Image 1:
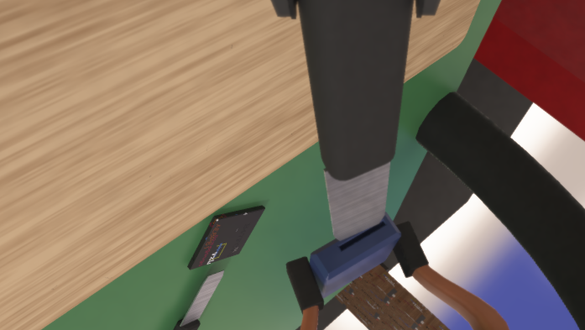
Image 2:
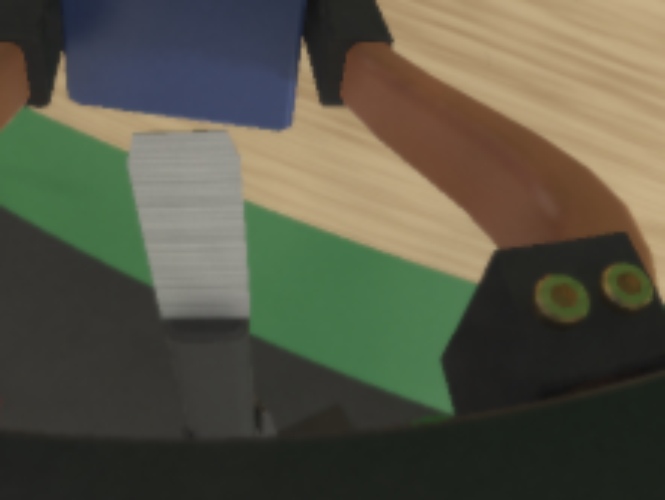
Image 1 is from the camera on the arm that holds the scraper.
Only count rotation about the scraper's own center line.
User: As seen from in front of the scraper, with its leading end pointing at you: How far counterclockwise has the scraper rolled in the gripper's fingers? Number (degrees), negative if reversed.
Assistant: -25
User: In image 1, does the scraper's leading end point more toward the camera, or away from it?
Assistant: Away
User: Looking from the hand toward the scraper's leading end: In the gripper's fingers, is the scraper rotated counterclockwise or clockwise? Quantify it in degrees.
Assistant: 25 degrees counterclockwise
